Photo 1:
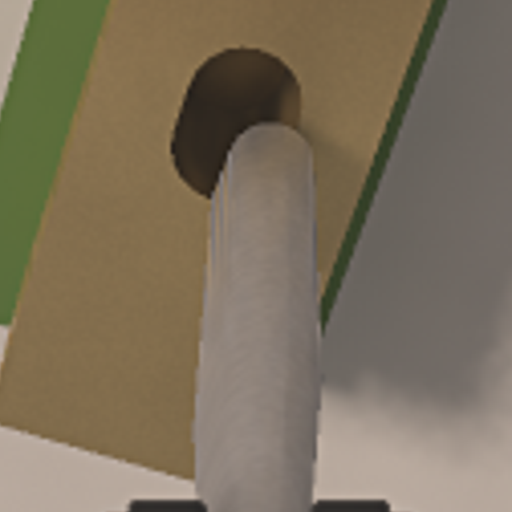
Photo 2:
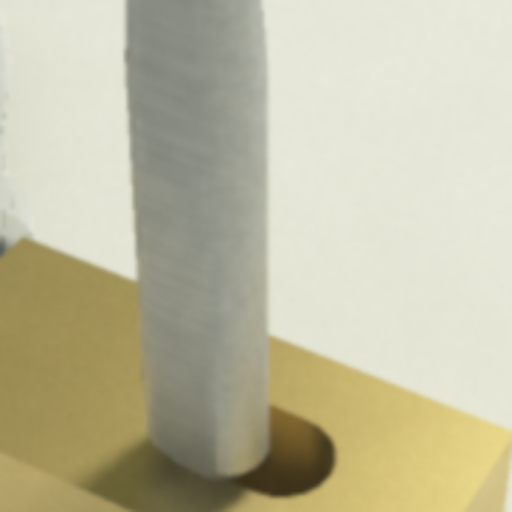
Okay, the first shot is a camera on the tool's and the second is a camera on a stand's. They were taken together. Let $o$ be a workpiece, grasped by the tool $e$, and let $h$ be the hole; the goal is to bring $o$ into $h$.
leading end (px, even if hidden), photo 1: (262,172)
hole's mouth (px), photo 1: (236,125)
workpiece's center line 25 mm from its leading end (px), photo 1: (260,253)
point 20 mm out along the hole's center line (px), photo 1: (233,184)
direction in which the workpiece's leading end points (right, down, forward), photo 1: [0.01, -0.39, 0.92]
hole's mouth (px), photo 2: (259,446)
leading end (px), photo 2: (207,456)
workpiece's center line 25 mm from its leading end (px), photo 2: (203,313)
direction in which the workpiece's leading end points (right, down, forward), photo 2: [0.02, 0.75, 0.66]
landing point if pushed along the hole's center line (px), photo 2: (207,457)
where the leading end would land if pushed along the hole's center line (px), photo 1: (262,172)

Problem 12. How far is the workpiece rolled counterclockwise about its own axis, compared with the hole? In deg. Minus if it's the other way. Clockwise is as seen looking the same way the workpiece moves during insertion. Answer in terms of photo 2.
-2.6

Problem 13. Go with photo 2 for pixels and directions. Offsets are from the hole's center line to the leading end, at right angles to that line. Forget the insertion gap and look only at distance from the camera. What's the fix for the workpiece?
Move it away from the camera.

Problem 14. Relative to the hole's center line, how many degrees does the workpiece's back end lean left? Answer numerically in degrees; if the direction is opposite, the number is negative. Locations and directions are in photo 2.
+0.8

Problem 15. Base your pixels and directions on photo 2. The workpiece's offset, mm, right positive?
-7 mm

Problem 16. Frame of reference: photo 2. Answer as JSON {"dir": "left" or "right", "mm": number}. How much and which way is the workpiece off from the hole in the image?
{"dir": "left", "mm": 7}

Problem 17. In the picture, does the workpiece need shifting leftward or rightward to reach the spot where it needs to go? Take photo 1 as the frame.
It needs shifting leftward.
